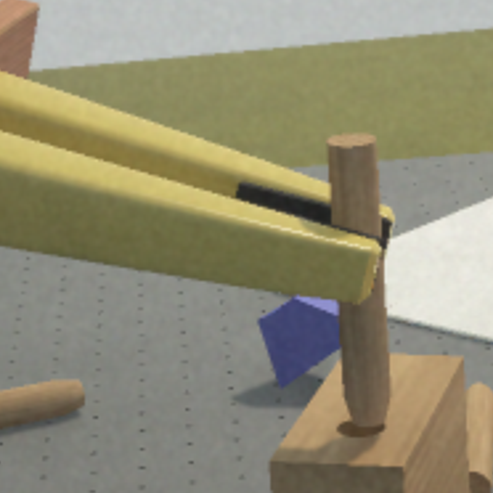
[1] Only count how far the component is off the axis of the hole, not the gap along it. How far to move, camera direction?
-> 2.5 mm away from the camera.
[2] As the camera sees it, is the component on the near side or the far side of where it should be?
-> the near side
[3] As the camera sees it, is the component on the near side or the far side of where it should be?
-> the near side
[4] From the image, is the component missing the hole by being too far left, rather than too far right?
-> No
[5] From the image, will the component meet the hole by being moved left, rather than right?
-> Yes
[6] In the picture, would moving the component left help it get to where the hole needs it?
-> Yes
